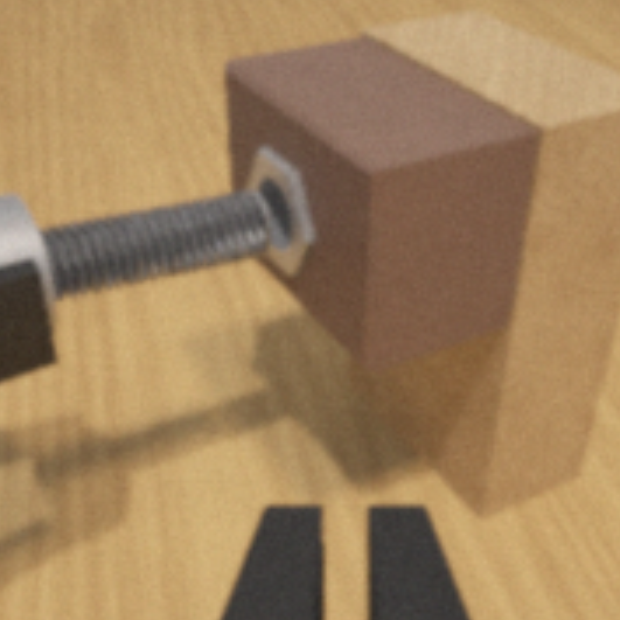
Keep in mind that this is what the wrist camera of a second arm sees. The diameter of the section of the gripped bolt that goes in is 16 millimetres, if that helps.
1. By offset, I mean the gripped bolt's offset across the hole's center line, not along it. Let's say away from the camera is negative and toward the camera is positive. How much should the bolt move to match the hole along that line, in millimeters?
+4 mm
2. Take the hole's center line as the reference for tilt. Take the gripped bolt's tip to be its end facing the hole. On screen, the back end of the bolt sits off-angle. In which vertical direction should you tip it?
Down
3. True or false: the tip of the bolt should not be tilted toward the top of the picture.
False
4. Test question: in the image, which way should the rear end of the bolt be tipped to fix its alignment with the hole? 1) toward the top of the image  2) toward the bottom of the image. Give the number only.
2
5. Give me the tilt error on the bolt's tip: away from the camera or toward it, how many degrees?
Away from the camera, 4°
